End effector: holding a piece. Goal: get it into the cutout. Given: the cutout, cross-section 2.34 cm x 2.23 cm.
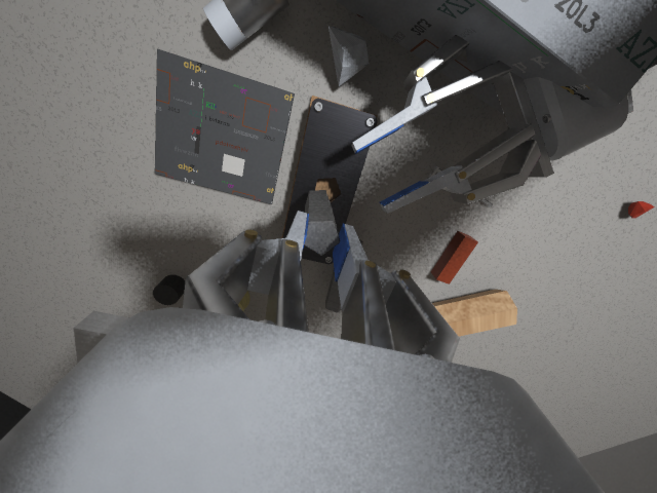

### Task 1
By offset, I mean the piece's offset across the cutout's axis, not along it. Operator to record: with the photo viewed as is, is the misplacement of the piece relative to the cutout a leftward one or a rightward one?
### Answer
Leftward

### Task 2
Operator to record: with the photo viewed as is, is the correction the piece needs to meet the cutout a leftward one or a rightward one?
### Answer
Rightward

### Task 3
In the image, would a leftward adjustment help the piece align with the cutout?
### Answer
No

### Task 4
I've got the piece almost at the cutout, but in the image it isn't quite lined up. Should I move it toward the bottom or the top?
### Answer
top

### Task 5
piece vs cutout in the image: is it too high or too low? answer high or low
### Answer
low
